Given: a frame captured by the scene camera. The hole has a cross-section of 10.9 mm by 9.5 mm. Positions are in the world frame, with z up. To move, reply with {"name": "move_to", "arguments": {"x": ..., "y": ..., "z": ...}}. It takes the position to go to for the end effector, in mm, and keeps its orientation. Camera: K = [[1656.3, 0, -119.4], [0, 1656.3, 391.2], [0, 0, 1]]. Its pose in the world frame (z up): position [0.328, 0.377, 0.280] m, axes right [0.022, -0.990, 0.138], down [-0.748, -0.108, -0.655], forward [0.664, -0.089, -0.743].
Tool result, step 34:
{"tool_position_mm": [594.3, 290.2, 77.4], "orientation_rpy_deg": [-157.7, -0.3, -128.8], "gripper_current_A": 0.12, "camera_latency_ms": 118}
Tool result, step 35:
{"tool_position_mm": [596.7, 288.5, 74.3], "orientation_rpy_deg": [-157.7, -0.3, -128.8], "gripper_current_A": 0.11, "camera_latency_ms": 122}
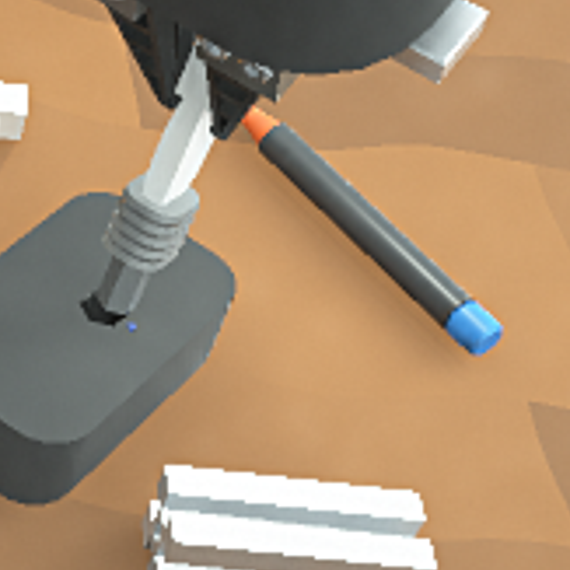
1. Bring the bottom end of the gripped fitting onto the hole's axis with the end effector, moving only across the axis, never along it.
{"name": "move_to", "arguments": {"x": 597.4, "y": 290.4, "z": 74.3}}

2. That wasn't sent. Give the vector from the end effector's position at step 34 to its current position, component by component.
[2.4, -1.7, -3.1]

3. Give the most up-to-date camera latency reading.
122 ms

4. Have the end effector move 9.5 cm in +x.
{"name": "move_to", "arguments": {"x": 691.7, "y": 288.5, "z": 74.3}}
